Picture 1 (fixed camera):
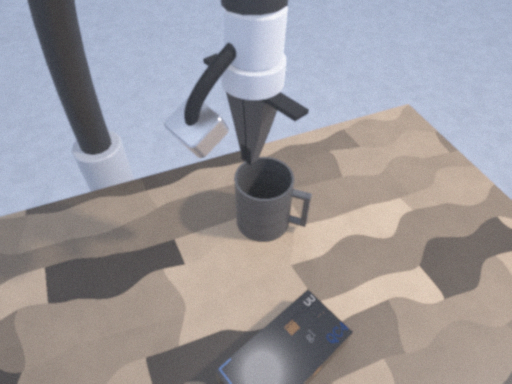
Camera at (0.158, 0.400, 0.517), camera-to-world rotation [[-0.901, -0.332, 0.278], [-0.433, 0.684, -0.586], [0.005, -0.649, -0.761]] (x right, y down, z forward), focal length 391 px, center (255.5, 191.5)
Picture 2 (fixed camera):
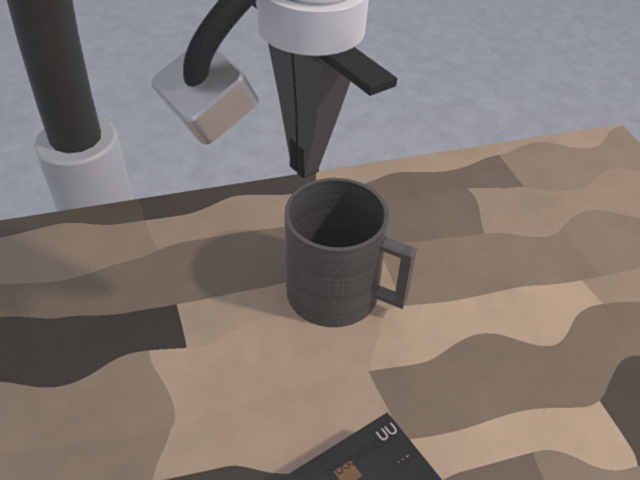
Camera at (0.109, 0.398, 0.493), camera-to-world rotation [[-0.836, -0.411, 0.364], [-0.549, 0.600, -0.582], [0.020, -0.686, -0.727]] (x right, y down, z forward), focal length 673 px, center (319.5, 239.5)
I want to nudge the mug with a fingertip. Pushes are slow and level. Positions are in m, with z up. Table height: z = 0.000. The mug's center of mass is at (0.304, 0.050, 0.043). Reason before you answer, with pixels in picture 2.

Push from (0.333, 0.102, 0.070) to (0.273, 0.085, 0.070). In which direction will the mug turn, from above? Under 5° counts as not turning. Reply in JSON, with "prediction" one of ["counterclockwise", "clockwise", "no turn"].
Center of mass: (340, 261)
Path: (278, 264) to (351, 283)
Looking along the push, its line passes 0.042 m right of the center of mass.
Pushing on the right turns it counterclockwise.
Answer: {"prediction": "counterclockwise"}
